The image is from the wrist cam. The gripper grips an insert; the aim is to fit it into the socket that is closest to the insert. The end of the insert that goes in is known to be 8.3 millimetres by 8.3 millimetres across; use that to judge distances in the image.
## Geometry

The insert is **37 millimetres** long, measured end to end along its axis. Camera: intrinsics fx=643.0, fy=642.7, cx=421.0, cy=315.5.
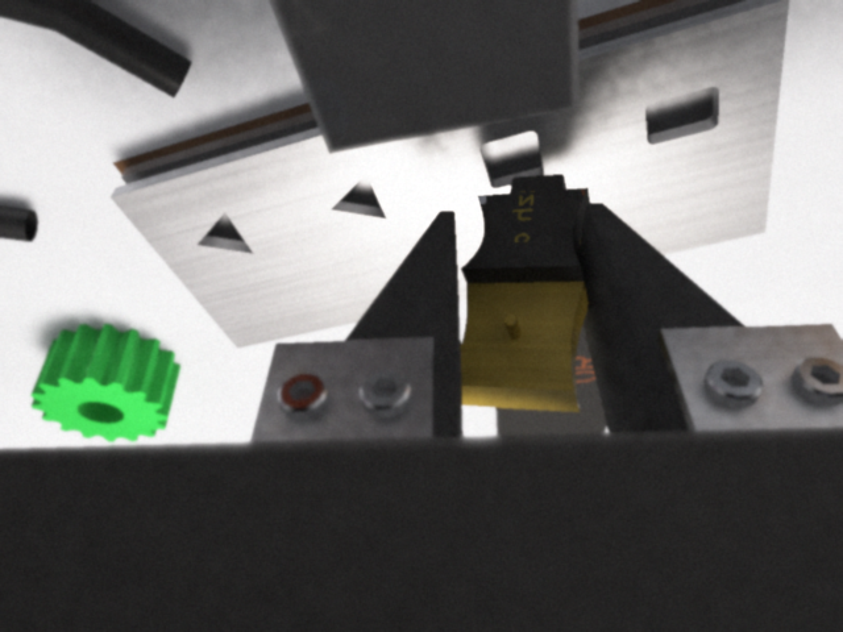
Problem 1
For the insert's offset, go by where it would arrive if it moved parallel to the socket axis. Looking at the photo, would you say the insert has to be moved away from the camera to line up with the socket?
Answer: No

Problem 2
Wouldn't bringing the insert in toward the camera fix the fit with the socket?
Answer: Yes

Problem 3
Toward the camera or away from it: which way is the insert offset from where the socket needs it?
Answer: Away

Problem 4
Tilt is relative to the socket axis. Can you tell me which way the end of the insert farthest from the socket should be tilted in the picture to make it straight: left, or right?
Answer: Right

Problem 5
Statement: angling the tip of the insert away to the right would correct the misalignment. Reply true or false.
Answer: false

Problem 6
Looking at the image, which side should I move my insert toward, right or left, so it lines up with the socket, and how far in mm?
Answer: Left, 3.7 mm

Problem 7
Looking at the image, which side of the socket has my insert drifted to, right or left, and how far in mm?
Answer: Right, 3.7 mm

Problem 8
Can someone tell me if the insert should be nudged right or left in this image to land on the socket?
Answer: It should be nudged left.

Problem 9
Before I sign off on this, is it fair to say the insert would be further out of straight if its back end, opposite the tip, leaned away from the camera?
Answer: Yes

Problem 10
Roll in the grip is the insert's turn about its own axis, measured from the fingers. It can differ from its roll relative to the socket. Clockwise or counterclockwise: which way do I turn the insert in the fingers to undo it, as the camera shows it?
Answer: clockwise
